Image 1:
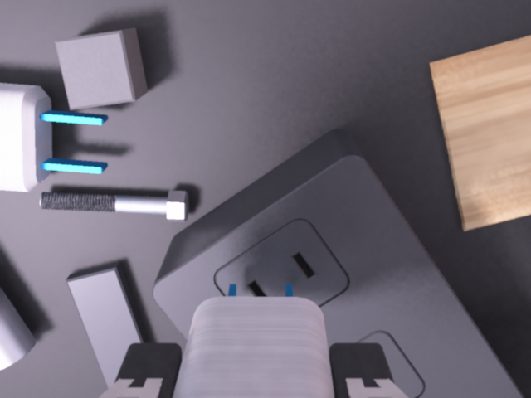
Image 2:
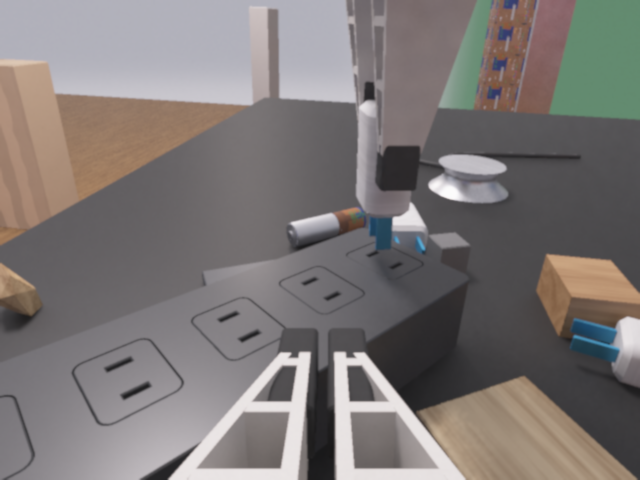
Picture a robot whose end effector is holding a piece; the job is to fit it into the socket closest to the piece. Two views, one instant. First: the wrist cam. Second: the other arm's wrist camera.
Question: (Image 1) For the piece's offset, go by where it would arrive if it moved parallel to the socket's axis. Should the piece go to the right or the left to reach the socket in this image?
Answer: The right
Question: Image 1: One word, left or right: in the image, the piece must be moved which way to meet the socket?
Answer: right
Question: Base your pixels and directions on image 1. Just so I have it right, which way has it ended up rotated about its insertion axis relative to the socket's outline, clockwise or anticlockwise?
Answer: Clockwise
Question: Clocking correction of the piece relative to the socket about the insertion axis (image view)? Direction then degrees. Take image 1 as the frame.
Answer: CCW 35 deg
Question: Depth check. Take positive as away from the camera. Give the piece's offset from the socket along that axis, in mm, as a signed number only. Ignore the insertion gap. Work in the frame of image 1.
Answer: +1.3
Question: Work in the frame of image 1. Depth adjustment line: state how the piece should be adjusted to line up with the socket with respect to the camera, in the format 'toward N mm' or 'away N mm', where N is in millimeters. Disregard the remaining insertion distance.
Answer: toward 1.3 mm
